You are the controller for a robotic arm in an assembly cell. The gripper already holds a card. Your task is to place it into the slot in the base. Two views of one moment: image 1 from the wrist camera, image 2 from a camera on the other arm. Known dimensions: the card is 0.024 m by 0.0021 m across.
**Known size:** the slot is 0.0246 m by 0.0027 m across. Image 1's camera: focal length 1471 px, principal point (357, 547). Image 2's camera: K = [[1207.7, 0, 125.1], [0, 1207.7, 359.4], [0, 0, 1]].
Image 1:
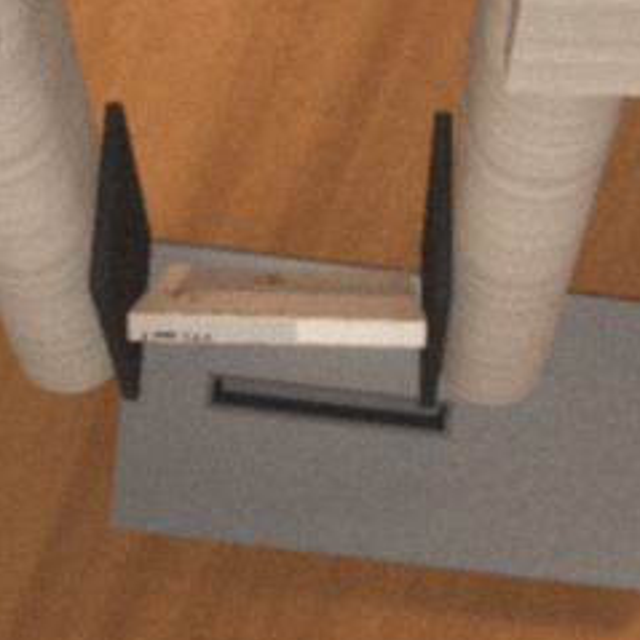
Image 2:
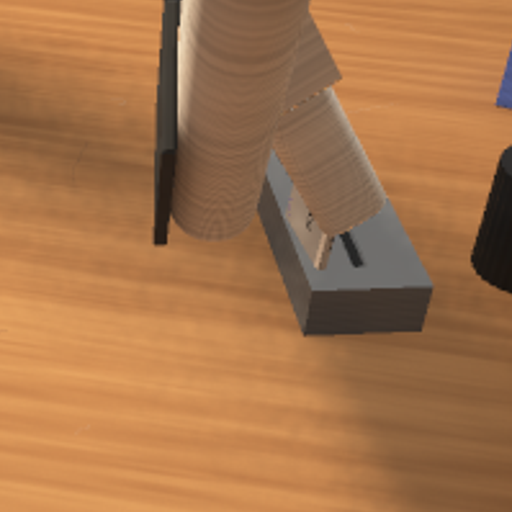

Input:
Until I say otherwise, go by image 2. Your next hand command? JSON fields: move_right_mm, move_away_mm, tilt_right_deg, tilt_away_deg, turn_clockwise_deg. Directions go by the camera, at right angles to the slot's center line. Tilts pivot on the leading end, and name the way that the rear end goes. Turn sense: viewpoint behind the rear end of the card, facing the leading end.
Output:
{"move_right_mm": 9.9, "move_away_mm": 9.7, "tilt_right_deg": -4, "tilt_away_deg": -3, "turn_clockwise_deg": 5}
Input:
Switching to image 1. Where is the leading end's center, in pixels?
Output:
(288, 278)
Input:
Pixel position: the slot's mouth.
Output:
(329, 405)
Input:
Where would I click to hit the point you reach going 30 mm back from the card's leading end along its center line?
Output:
(278, 327)
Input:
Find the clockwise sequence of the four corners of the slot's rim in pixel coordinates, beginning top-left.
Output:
(213, 378), (447, 406), (444, 432), (211, 404)
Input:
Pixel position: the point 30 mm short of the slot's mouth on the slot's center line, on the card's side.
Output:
(322, 452)
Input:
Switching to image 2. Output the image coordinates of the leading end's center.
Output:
(304, 243)
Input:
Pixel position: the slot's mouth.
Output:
(346, 236)
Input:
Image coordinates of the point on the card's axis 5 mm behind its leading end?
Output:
(309, 226)
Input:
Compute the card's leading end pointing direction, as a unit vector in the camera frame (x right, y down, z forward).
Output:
[-0.13, 0.77, 0.62]
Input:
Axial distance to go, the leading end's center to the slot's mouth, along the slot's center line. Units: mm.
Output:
2.4 mm
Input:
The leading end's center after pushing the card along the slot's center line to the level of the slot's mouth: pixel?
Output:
(303, 250)
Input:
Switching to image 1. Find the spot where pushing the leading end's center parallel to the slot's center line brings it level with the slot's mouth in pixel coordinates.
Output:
(289, 277)
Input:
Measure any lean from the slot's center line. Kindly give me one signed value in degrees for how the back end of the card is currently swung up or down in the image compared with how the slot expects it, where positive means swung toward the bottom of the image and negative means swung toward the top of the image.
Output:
+4.9°
